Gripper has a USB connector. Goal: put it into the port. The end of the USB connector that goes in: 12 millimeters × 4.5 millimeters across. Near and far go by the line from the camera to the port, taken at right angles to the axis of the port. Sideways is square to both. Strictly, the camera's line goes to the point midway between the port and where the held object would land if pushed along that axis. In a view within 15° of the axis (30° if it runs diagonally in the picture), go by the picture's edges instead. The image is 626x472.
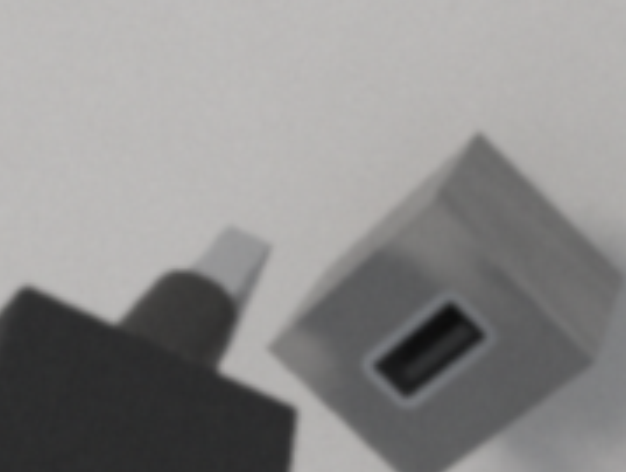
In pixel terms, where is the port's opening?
(428, 350)

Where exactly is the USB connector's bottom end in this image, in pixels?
(230, 286)

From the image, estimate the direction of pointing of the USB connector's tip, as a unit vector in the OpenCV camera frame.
[0.14, -0.28, 0.95]

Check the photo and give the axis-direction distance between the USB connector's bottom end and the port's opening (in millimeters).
9.5 mm

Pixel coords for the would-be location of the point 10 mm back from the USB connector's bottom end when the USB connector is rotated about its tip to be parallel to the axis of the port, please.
(175, 348)

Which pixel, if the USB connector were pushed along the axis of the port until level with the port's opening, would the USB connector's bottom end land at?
(274, 236)

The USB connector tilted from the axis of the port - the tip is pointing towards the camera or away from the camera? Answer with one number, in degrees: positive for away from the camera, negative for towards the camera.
+7

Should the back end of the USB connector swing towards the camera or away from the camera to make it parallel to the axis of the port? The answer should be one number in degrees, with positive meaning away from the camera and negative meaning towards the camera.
+7

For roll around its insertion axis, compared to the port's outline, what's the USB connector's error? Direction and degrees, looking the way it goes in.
Counterclockwise 21°

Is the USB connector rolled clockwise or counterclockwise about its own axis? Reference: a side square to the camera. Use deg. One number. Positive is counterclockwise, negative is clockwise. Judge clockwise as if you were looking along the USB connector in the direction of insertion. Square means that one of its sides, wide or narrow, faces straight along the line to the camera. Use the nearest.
+14

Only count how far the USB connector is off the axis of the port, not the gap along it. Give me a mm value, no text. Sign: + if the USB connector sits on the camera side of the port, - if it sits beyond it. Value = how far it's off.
0.6

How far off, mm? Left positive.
18.9 mm

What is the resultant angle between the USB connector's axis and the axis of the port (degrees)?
8°
